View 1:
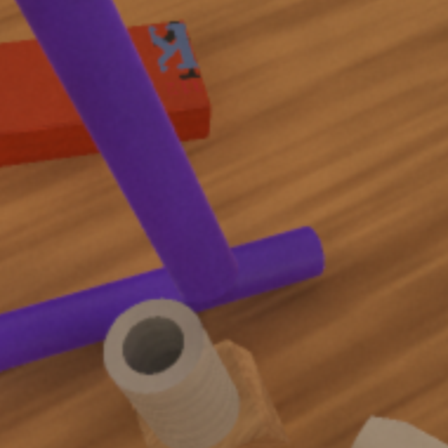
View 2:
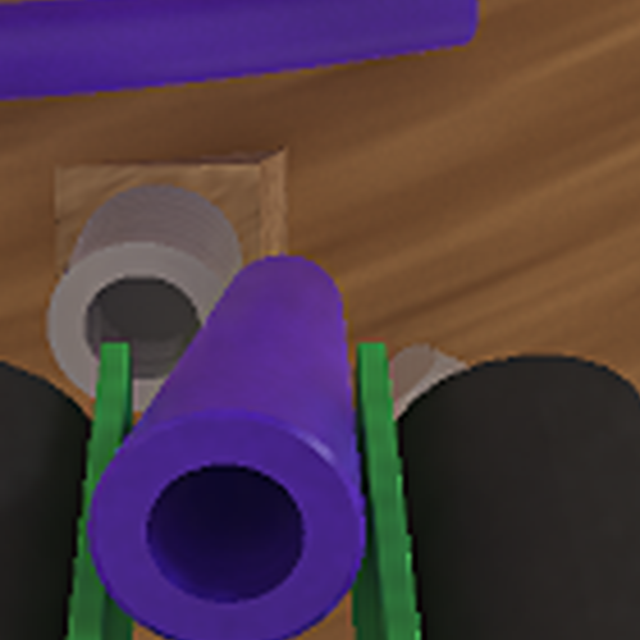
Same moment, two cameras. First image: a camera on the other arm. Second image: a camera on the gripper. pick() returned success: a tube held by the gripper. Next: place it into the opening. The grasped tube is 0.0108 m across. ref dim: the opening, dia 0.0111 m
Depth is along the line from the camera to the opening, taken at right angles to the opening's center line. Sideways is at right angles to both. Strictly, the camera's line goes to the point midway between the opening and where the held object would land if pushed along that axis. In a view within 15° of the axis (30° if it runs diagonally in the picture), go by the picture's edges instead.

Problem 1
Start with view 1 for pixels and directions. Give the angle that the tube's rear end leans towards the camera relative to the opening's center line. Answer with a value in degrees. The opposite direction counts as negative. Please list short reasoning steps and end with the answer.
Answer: If it were straight, the tube would be seen about 34° from end-on
It's seen about 45° from end-on
Its rear end leans 45 - 34 = 11° away from the camera, so its leading end points towards the camera
Answer: -11
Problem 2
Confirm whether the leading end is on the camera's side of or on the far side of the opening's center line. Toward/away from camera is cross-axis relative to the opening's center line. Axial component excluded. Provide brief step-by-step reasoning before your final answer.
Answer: View 1: leading end at (207, 276), opening at (153, 345)
View 2: leading end at (282, 310), opening at (142, 328)
Let g be the gap along the axis, d the offset away from view 1's camera, and s the offset to the right in view 1
s ≈ 13.5 mm
In view 1 it looks 4.7 mm out along the axis: 0.53 g + 0.84 d - 0.06 s = 4.7
In view 2 it looks -4.5 mm out along the axis: 0.3 g - 0.89 d - 0.34 s = -4.5
Solving: g = 6.9 mm, d = 2.2 mm
Answer: Far side
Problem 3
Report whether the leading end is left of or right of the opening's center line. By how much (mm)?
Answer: Right, 13.5 mm
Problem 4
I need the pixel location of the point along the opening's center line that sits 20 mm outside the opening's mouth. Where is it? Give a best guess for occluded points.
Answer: (115, 286)
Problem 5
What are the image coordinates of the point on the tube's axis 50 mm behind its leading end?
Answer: (80, 30)
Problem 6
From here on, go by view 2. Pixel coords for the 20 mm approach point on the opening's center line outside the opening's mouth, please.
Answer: (126, 392)
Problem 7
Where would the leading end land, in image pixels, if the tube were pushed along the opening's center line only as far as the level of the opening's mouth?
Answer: (281, 291)
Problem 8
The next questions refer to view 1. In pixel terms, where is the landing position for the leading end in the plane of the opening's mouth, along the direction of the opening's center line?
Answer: (216, 296)
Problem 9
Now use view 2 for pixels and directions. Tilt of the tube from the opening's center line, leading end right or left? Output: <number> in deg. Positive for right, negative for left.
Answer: 3
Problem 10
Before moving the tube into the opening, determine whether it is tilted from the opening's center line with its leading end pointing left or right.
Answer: Right
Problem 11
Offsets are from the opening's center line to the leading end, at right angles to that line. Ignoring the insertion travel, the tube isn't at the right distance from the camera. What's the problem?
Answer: It's too close to the camera.
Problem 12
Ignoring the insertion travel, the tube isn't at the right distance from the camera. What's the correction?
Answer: Move it farther from the camera.
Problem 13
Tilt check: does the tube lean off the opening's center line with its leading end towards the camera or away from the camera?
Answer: Away
